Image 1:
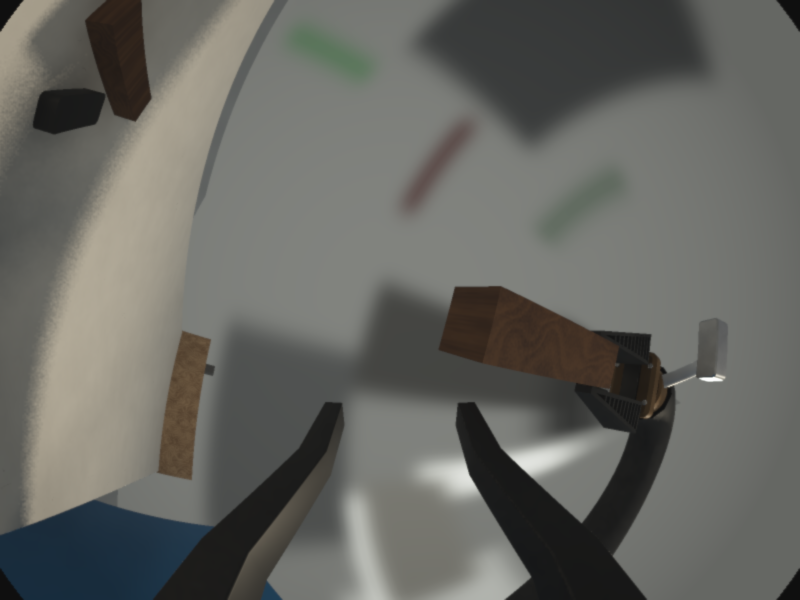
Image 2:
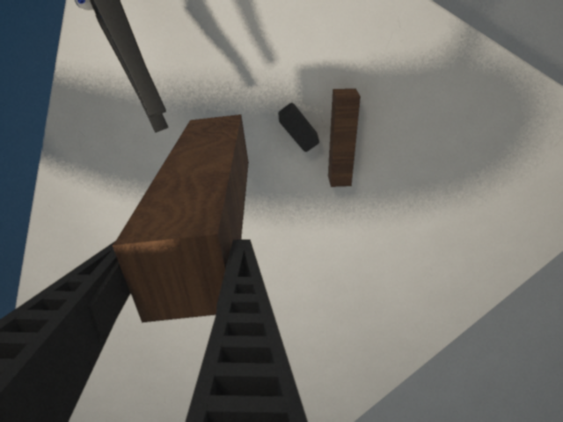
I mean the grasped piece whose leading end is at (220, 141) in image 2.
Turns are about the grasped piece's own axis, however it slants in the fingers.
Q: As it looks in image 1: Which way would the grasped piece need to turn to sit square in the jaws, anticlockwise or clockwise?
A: anticlockwise
